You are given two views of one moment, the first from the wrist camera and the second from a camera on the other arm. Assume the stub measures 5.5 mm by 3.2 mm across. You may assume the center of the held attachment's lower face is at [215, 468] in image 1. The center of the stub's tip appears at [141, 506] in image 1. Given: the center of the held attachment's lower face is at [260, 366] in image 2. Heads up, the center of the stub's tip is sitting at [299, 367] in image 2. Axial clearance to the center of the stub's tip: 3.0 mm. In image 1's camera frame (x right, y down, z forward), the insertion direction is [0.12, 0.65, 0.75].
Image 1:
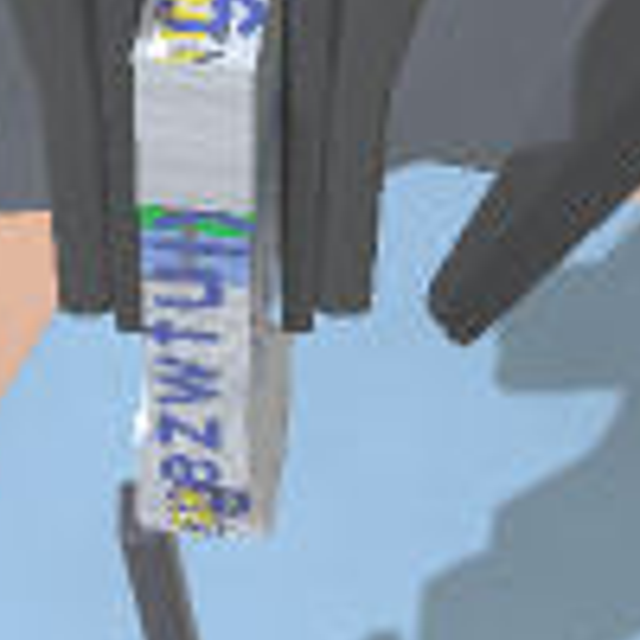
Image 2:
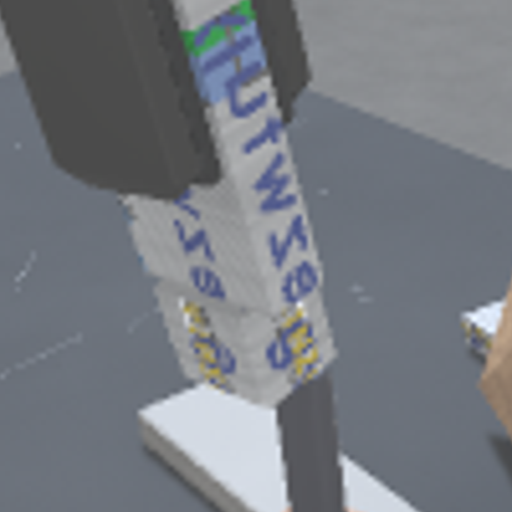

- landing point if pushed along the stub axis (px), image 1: [220, 497]
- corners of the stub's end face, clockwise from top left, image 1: [118, 476], [165, 473], [164, 536], [115, 539]

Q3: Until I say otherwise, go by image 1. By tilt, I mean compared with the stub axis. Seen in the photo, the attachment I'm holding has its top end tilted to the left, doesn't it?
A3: No

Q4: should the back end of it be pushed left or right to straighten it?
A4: left

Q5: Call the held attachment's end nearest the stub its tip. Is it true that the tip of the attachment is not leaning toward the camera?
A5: Yes

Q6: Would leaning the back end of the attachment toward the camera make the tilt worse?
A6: Yes

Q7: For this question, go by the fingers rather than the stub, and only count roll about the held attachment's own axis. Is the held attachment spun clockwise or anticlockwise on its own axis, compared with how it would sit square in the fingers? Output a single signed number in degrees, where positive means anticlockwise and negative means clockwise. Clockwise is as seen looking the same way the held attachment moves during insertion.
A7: -8
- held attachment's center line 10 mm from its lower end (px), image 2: [229, 267]
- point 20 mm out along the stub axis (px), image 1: [92, 297]

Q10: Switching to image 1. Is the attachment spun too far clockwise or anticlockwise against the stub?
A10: clockwise

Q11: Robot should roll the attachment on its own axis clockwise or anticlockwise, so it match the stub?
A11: anticlockwise
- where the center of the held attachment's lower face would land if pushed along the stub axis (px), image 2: [264, 396]
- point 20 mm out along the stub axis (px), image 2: [272, 156]

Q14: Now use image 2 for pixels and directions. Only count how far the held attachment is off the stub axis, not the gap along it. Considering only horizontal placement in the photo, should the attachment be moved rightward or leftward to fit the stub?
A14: It should be moved rightward.

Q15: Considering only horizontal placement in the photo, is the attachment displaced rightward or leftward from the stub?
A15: It's displaced leftward.
